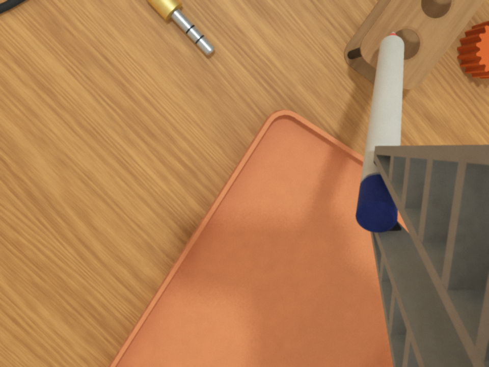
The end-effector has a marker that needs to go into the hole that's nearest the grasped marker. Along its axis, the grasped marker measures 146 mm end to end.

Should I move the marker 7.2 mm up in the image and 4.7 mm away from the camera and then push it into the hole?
Not yet. That move goes the wrong way. Swing the marker's tail end 18.9 degrees up in the image and 25.0 degrees away from the camera, pivoting on its leading end. Move the marker 7.2 mm down in the image and 4.7 mm away from the camera. Then push it straight in.
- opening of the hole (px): x=405, y=44
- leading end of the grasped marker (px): x=393, y=32
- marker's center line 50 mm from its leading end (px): x=389, y=74
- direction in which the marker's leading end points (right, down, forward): [0.26, -0.58, 0.77]
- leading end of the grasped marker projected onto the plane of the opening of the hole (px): x=392, y=33
